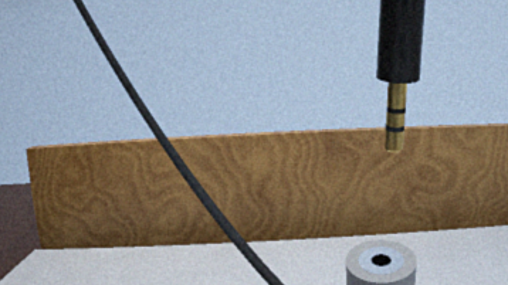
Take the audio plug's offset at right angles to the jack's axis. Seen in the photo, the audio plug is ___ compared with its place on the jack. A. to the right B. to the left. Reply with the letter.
A
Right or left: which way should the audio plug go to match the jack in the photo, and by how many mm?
Left, 1.9 mm
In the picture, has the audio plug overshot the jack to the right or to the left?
It has overshot to the right.
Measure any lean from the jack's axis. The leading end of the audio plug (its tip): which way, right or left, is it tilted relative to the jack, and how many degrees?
Left, 2°
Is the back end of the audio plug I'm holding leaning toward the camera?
No.
